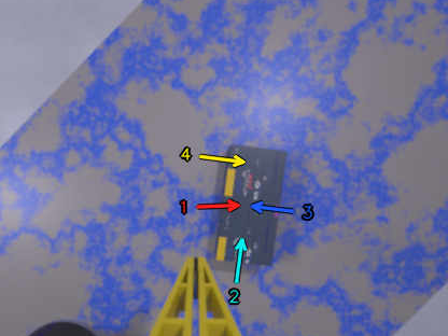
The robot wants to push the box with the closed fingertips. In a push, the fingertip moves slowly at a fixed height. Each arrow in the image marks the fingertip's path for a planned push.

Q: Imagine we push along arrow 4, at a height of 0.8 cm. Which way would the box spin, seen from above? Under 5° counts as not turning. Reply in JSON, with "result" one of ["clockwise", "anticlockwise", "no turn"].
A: {"result": "clockwise"}
